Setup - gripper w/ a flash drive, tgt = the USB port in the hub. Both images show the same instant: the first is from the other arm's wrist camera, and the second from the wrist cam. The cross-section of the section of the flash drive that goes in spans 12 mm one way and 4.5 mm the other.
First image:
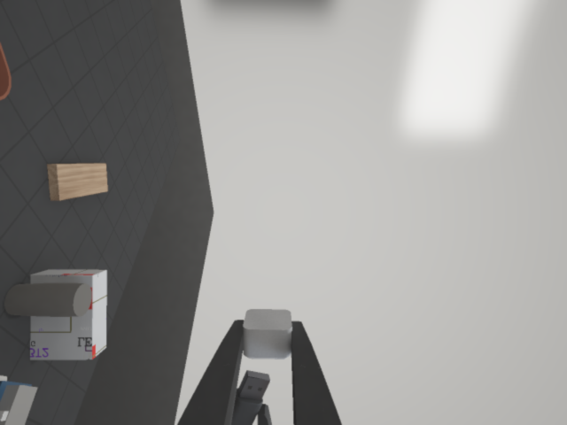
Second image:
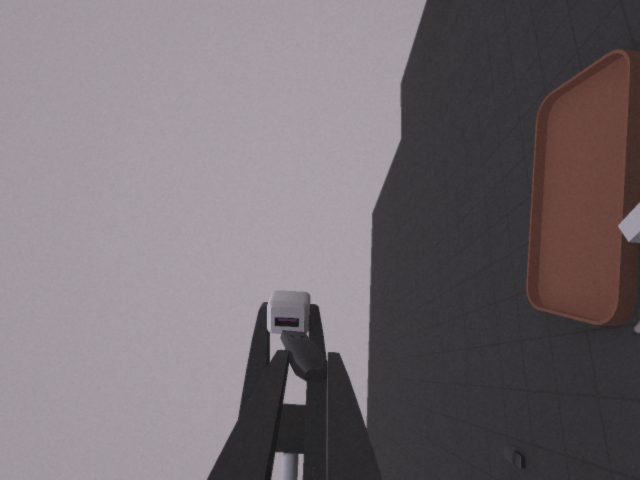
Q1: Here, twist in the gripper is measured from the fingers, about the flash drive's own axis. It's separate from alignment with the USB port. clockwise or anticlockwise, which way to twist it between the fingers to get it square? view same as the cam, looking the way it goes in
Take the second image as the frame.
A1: anticlockwise
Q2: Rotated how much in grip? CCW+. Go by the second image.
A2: -14°
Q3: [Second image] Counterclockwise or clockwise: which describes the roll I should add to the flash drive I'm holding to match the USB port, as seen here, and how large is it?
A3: Counterclockwise, 14°.
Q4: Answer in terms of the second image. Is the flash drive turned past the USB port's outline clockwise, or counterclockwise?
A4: clockwise
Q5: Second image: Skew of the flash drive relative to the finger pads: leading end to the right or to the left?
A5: Left
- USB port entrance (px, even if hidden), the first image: [268, 351]
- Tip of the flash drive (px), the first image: [258, 375]
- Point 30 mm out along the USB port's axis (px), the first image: [266, 406]
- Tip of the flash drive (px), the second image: [292, 334]
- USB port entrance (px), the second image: [286, 322]
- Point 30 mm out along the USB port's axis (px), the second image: [279, 354]
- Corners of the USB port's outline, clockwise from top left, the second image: [274, 317], [299, 318], [298, 327], [274, 326]
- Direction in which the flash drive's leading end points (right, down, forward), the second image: [-0.35, -0.26, 0.90]
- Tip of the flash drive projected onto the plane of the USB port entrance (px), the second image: [295, 322]
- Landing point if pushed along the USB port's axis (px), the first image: [259, 350]
